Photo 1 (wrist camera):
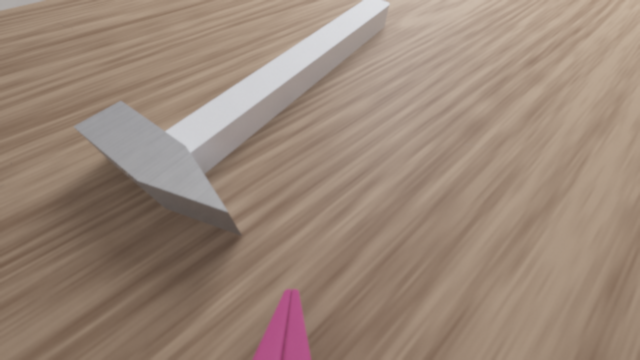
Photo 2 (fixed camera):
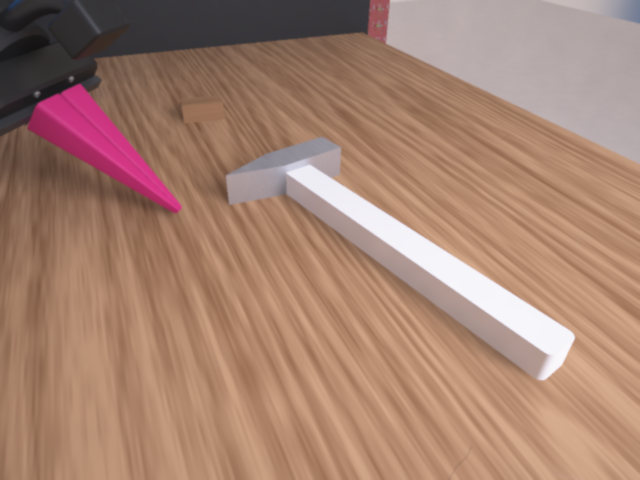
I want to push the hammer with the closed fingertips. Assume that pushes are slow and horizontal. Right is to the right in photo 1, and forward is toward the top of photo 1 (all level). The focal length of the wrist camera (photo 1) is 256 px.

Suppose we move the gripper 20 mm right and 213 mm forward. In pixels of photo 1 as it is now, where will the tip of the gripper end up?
[328, 44]

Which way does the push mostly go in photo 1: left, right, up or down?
up

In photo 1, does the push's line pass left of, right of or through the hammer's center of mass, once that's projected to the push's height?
Right of it

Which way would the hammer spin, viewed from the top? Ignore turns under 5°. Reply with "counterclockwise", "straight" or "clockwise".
counterclockwise

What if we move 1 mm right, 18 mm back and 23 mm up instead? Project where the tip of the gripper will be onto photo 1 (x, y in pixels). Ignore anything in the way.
[285, 336]

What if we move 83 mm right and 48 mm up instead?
[558, 261]

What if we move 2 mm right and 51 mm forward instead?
[300, 195]
